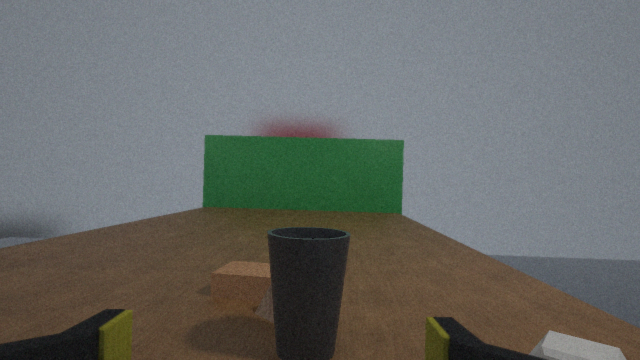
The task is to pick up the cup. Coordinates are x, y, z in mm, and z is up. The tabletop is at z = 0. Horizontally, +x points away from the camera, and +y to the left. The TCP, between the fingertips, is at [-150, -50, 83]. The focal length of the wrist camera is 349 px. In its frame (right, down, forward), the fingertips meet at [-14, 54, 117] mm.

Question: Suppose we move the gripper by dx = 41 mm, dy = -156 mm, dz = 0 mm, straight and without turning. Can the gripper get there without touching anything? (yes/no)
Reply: yes
